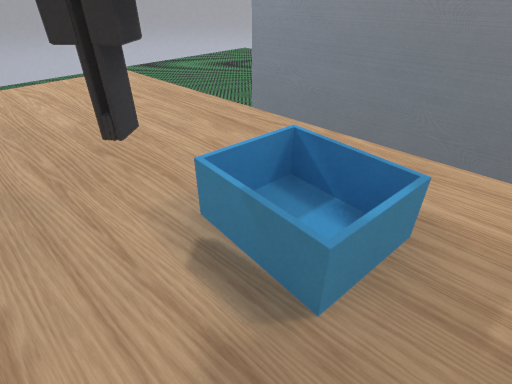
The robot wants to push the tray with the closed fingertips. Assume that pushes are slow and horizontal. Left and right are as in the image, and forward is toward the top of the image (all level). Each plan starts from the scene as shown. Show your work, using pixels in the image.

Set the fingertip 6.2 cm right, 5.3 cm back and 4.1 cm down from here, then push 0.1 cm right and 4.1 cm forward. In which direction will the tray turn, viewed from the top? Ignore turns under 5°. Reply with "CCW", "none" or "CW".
Center of mass: (302, 204)
Path: (224, 248) to (231, 202)
Looking along the push, its line passes 4.3 cm left of the center of mass.
Pushing on the left turns it clockwise.
Answer: CW

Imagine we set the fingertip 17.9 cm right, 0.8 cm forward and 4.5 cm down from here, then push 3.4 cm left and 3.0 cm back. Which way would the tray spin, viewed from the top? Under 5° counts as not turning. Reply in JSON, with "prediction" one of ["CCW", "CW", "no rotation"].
Center of mass: (302, 204)
Path: (404, 190) to (368, 217)
Looking along the push, its line passes 3.1 cm left of the center of mass.
Pushing on the left turns it clockwise.
Answer: {"prediction": "CW"}

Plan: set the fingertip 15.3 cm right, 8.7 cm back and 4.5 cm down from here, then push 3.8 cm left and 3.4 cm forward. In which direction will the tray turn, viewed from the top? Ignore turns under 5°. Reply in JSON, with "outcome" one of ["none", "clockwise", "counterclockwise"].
Center of mass: (302, 204)
Path: (434, 313) to (329, 256)
Looking along the push, its line passes 2.2 cm left of the center of mass.
Pushing on the left turns it clockwise.
Answer: {"outcome": "clockwise"}

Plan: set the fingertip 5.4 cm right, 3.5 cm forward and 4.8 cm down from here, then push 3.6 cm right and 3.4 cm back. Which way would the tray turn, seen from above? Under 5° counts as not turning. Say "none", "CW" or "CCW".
Center of mass: (302, 204)
Path: (224, 175) to (273, 200)
Looking along the push, its line passes 0.1 cm left of the center of mass.
That leaves almost no lever to turn it.
Answer: none

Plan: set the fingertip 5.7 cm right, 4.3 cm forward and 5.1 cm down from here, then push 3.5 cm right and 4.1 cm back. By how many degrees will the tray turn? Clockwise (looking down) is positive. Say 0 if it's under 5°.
Center of mass: (302, 204)
Path: (229, 172) to (277, 203)
The line of the push goes through the center of mass.
That leaves almost no lever to turn it.
Answer: 0

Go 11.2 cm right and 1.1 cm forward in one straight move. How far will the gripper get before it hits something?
Path of the gripper's tip: (121, 132) to (312, 126)
Height above the table: 5.6 cm to 5.6 cm
Nothing is in the way.
Answer: All the way
